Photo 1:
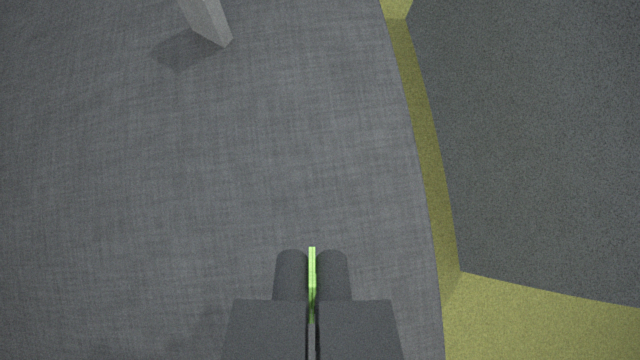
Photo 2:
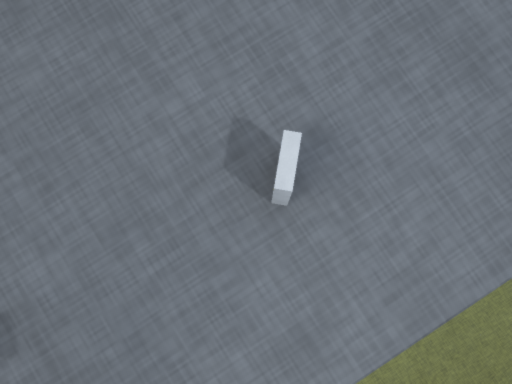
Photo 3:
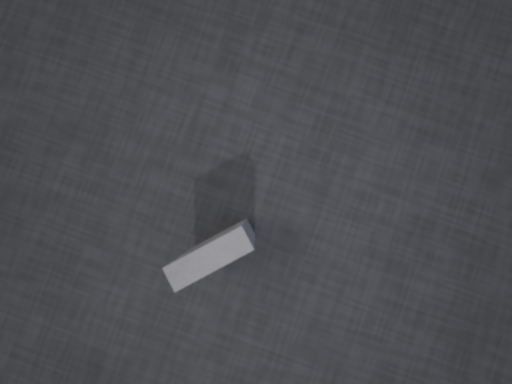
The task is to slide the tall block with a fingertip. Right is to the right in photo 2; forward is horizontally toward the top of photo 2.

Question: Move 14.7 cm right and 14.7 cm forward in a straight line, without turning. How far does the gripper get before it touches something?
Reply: All the way
